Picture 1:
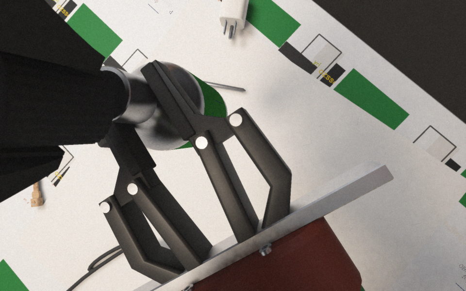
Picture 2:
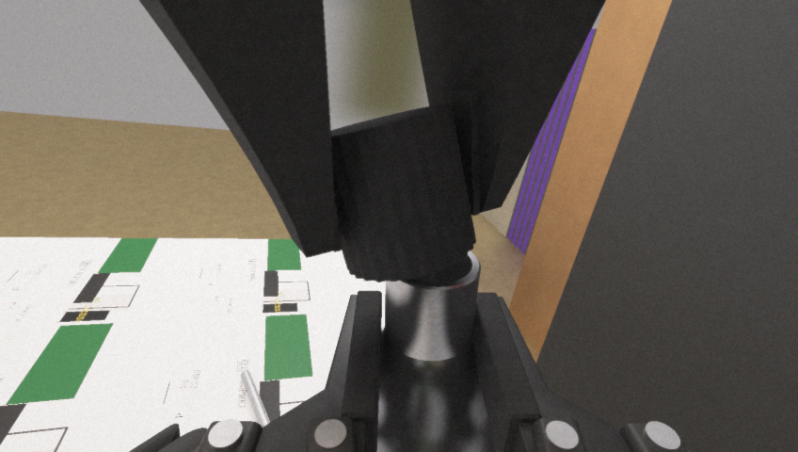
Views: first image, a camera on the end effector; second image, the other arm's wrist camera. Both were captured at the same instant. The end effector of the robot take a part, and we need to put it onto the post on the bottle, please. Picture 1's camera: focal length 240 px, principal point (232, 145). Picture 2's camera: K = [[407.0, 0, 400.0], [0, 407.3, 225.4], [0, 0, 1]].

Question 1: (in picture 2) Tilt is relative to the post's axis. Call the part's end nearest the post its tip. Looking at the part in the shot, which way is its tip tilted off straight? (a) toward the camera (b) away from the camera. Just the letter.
a

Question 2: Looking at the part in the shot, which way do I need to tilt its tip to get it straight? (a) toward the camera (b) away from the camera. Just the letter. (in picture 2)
b

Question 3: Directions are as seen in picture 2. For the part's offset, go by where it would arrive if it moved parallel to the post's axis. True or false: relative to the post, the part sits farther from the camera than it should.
False

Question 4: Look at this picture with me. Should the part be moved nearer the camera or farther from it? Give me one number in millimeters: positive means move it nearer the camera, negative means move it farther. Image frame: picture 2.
-3 mm

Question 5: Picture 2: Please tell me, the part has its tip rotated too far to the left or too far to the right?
Too far to the right.

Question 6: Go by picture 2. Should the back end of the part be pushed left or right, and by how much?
Right, 15.4°
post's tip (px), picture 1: (105, 93)
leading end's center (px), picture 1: (90, 105)
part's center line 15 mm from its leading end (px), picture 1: (36, 101)
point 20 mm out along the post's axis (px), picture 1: (49, 80)
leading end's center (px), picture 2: (410, 250)
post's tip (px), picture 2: (433, 260)
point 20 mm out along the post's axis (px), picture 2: (440, 165)
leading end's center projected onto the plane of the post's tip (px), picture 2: (409, 266)
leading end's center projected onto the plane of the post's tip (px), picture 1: (98, 107)

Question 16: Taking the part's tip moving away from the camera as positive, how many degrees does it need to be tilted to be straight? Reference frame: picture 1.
16.3°

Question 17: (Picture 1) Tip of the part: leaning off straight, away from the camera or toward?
Toward
